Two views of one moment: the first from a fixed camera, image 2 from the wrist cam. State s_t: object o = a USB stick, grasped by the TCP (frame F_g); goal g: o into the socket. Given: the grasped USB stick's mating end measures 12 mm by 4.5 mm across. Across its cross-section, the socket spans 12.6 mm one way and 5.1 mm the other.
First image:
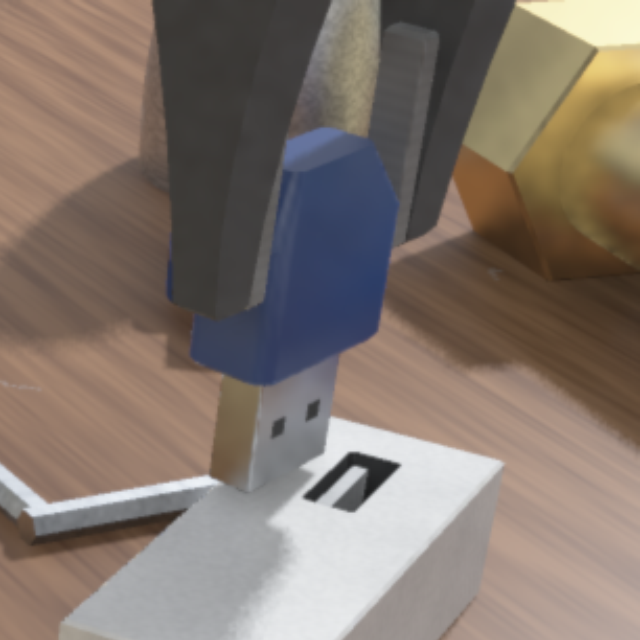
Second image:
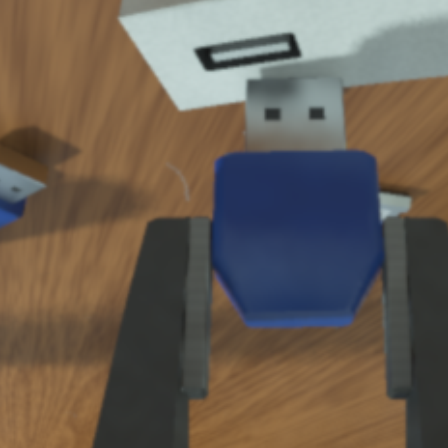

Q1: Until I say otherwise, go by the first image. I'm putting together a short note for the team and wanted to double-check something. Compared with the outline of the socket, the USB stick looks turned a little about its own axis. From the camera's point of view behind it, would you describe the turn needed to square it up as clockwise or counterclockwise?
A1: Counterclockwise
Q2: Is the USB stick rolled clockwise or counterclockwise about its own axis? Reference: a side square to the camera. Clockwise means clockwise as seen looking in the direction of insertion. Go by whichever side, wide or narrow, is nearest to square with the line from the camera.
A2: clockwise
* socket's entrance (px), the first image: (352, 481)
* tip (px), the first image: (266, 466)
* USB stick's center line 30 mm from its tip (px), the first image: (311, 157)
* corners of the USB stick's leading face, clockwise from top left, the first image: (206, 478), (285, 439), (325, 455), (247, 495)
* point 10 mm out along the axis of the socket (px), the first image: (369, 381)
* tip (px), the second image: (294, 87)
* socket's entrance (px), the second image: (247, 52)
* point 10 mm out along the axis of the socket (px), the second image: (244, 120)
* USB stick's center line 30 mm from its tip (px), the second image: (298, 312)
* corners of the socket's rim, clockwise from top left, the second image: (191, 48), (293, 31), (303, 57), (205, 72)
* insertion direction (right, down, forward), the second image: [0.00, -0.93, 0.36]
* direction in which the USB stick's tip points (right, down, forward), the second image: [-0.02, -0.93, 0.37]
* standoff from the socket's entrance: 1.2 mm
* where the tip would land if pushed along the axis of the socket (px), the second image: (294, 79)
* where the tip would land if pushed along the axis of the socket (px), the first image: (265, 477)
